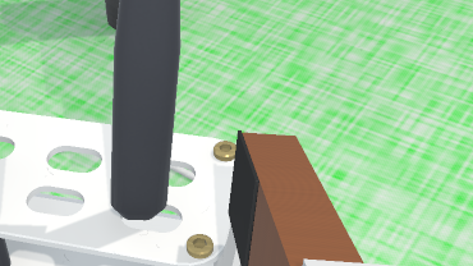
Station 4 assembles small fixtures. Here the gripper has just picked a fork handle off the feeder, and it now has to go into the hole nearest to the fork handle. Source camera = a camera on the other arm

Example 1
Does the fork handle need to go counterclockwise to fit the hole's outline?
No
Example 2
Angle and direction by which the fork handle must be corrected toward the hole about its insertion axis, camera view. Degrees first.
17° clockwise
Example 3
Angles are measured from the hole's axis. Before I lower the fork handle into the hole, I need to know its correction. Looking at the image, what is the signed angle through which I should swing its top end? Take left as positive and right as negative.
6°
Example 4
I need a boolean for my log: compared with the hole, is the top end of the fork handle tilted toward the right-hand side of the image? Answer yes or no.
yes
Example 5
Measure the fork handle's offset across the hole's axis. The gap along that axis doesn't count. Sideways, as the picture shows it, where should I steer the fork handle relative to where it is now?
Further right
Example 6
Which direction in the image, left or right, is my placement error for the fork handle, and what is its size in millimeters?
Left, 3.1 mm
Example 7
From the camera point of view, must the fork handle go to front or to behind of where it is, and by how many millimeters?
To front, 0.8 mm
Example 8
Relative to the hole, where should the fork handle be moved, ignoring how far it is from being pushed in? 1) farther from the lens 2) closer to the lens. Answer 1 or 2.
2
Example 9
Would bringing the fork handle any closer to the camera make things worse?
No
